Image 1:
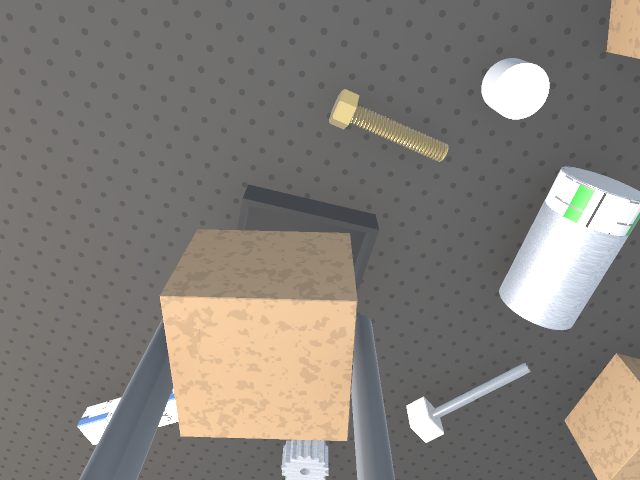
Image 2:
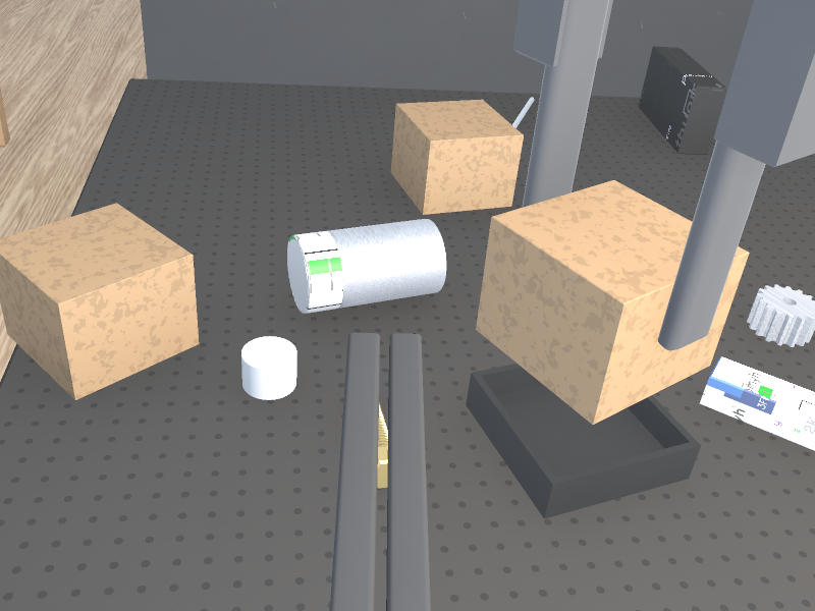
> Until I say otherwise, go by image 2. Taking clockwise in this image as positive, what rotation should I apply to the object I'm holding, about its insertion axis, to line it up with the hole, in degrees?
+12.9°
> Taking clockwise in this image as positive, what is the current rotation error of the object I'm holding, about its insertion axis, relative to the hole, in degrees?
-12.9°
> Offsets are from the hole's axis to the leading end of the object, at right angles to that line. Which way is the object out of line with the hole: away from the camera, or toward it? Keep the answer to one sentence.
It is out of line toward the camera.
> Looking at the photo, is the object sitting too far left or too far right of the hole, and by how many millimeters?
Too far left, 1.9 mm
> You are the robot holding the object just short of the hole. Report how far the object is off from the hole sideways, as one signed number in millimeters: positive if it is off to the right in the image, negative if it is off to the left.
-1.9 mm
